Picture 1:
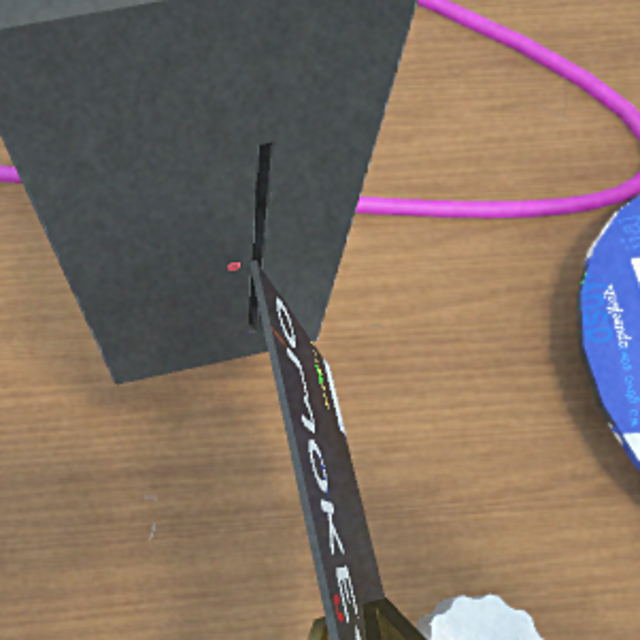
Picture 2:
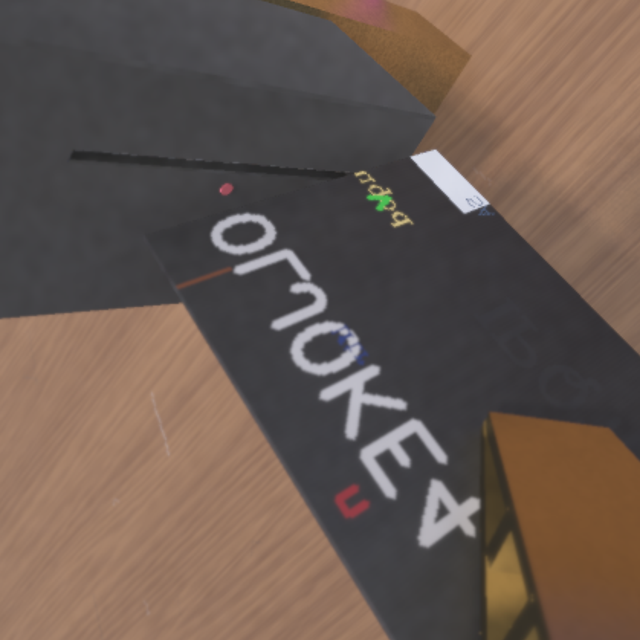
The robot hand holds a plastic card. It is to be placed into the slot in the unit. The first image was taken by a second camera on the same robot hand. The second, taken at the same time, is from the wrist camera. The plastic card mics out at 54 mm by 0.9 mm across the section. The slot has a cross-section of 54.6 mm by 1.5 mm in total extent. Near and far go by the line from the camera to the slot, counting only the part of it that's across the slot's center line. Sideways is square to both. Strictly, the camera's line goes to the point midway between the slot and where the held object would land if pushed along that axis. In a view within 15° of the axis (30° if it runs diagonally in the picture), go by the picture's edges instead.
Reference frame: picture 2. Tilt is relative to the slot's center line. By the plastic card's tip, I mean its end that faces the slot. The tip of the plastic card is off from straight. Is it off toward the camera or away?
toward
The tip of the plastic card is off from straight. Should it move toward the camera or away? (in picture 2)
away
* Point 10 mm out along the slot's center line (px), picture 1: (273, 316)
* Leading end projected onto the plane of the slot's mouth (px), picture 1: (282, 273)
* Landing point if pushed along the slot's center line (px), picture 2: (277, 148)
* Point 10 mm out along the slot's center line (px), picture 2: (269, 210)
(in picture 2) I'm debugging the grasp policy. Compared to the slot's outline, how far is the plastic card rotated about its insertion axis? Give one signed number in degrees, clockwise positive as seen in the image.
-18°
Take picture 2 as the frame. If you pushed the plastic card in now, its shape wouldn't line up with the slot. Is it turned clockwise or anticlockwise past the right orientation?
It's turned anticlockwise past it.
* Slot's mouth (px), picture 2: (237, 168)
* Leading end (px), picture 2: (310, 187)
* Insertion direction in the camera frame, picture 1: [-0.22, -0.89, 0.40]
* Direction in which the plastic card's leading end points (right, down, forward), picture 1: [-0.17, -0.92, 0.35]
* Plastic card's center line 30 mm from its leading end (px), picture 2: (437, 341)
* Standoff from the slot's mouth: 9.7 mm
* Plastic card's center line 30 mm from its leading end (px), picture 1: (342, 515)
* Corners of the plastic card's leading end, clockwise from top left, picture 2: (154, 231), (429, 150), (427, 154), (152, 236)
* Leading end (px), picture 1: (297, 324)
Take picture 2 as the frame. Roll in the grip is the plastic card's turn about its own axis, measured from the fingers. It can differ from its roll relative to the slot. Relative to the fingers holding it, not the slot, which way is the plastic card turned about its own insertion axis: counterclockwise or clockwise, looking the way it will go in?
Clockwise
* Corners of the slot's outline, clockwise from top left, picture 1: (259, 150), (272, 148), (256, 329), (248, 331)
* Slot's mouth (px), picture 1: (257, 260)
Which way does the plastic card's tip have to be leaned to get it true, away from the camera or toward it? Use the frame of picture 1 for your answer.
Away
